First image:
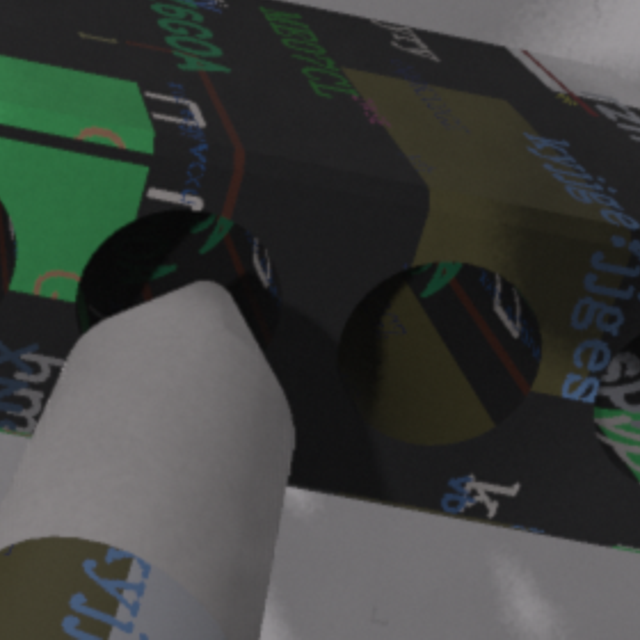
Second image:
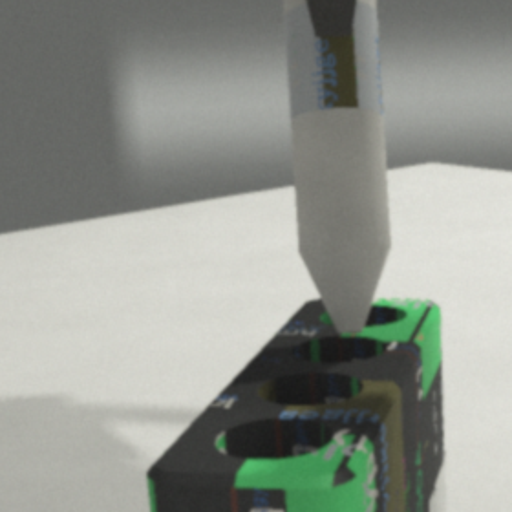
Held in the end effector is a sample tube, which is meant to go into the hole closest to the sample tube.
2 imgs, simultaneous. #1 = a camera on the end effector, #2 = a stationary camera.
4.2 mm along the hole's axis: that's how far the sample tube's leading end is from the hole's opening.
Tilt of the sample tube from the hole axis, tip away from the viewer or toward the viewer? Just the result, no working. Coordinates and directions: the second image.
toward
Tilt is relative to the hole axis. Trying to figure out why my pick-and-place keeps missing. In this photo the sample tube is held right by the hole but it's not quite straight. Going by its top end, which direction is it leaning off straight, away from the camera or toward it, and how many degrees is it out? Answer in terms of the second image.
Away from the camera, 20°
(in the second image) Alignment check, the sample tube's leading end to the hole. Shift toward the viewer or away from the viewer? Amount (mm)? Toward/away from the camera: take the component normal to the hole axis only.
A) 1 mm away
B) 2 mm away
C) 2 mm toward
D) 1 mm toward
B
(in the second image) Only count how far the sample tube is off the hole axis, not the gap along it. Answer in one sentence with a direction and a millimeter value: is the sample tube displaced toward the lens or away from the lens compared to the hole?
It is displaced 2 mm toward the lens.
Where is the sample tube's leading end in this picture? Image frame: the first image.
[208, 304]
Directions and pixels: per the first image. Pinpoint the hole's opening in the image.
[178, 304]
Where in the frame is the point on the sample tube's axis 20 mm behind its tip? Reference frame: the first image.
[171, 423]
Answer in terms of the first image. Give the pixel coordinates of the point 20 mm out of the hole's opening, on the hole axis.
[216, 424]
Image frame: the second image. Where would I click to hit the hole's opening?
[340, 348]
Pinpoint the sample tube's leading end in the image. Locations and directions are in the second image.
[350, 332]
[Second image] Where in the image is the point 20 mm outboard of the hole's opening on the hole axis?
[335, 262]
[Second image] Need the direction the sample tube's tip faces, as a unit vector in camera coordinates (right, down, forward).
[0.06, 1.00, -0.07]
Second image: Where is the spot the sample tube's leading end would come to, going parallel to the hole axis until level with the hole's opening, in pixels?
[351, 350]
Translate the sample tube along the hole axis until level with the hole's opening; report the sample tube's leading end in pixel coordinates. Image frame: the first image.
[200, 282]
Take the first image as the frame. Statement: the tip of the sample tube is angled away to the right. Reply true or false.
true
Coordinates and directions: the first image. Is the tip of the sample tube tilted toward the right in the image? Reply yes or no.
yes
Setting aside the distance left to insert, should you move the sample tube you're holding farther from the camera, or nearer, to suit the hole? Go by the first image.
Farther
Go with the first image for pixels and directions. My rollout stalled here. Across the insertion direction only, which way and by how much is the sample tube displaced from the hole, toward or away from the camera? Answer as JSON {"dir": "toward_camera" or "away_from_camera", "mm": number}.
{"dir": "toward_camera", "mm": 2}
